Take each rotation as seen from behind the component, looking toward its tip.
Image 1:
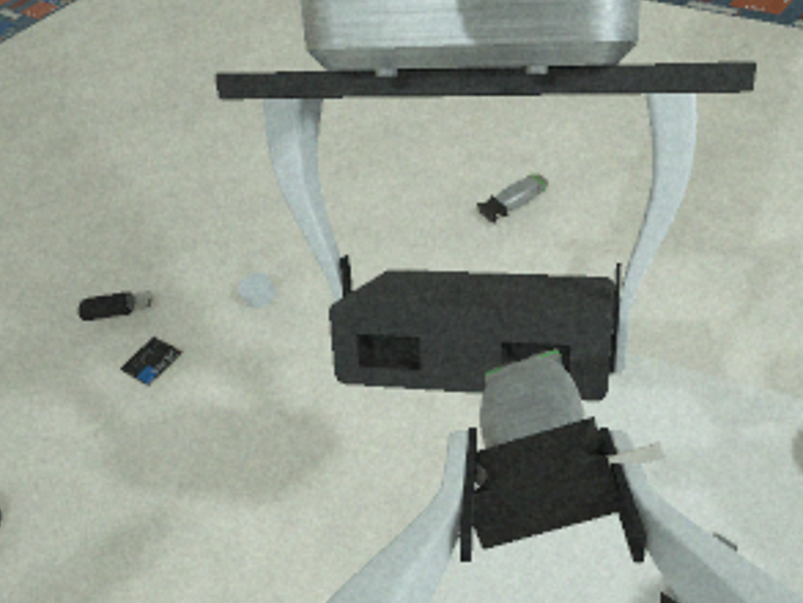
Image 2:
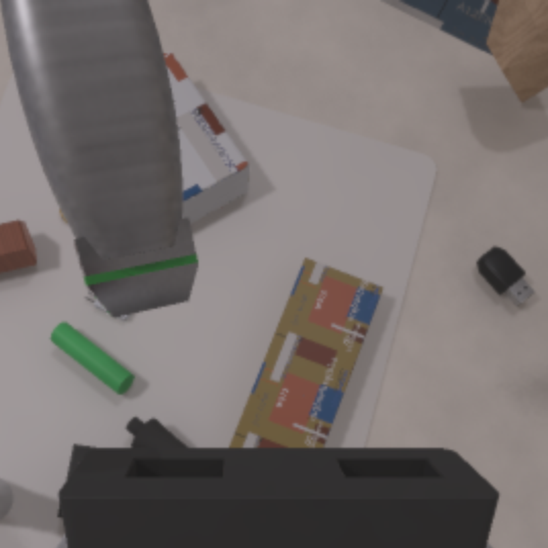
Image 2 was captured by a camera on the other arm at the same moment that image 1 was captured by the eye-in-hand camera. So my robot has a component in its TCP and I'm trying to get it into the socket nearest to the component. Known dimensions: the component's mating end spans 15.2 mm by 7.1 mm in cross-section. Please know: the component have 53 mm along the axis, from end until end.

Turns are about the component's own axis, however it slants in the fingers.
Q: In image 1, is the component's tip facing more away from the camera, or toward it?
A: Away
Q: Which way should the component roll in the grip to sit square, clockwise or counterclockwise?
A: Clockwise
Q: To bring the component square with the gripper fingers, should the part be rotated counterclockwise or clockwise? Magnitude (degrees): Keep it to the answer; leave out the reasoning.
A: Clockwise, 18.2 degrees
